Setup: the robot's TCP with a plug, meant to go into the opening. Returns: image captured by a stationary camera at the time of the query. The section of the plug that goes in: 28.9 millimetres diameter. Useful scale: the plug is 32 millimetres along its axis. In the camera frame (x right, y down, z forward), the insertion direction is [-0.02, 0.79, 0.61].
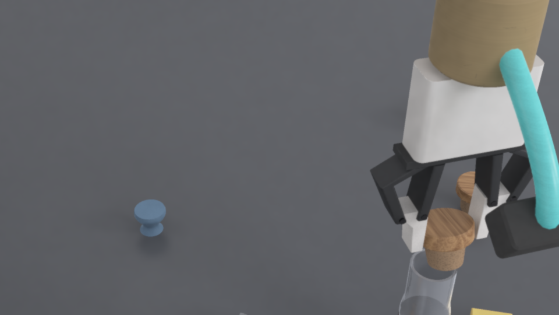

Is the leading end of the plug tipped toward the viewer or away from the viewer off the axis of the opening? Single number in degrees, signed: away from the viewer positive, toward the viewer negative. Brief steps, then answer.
Leading end at (445, 260)
30 mm back along its center line: (444, 224)
If it were straight, that would be at (451, 229)
The difference has a component of 4.5 px away from the viewer
At about 0.97 px/mm, that's 4.5 / 0.97 = 4.6 mm
Its tail end leans asin(4.6 / 30) = 9° that way, so its leading end points toward the viewer
=> -9

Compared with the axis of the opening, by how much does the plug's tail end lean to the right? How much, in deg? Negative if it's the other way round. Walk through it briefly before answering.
Leading end at (445, 260)
30 mm back along its center line: (444, 224)
If it were straight, that would be at (451, 229)
The difference has a component of 8.2 px to the left
At about 1.5 px/mm, that's 8.2 / 1.5 = 5.5 mm
Its tail end leans asin(5.5 / 30) = 11° that way, so its leading end points to the right
=> -11

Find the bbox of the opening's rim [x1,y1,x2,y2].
[412, 250, 454, 279]

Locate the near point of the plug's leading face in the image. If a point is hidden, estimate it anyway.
(442, 270)

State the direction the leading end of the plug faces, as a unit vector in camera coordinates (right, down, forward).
[0.11, 0.89, 0.44]

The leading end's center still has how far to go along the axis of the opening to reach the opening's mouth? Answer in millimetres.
4.2 mm

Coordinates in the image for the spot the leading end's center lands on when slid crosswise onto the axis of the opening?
(434, 260)

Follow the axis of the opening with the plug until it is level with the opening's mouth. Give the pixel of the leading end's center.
(444, 265)
